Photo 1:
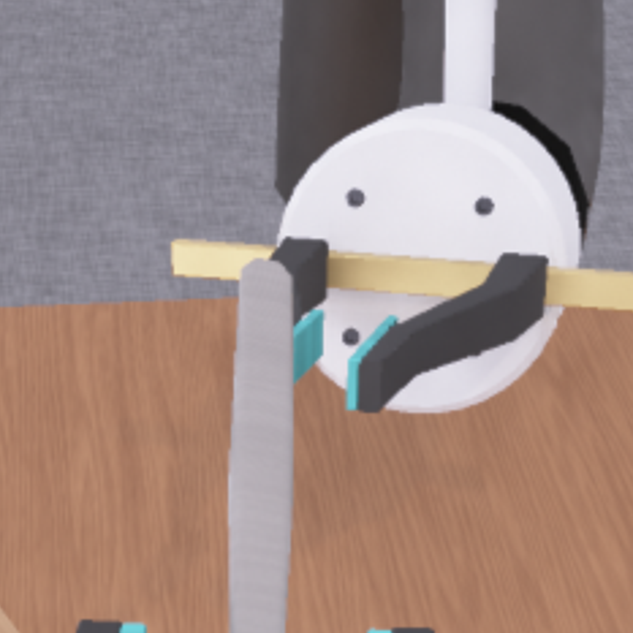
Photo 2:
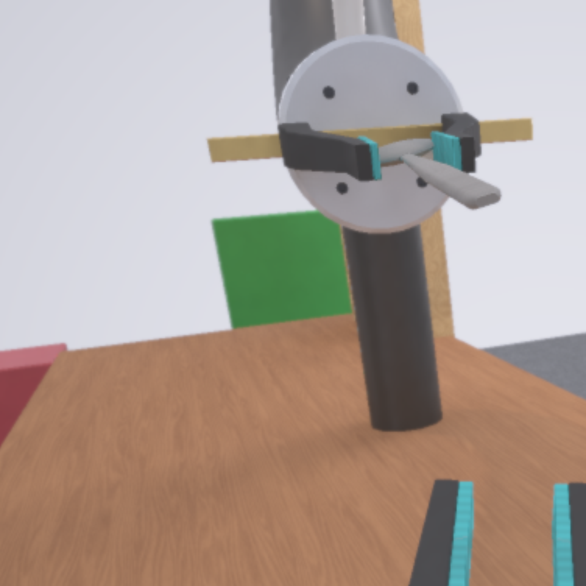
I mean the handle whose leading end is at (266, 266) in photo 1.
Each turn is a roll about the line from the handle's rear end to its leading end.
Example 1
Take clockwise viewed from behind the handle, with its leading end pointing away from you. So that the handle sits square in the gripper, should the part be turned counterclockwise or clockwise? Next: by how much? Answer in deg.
Counterclockwise, 12°
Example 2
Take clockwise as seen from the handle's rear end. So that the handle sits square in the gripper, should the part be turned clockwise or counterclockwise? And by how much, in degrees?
Counterclockwise, 12°
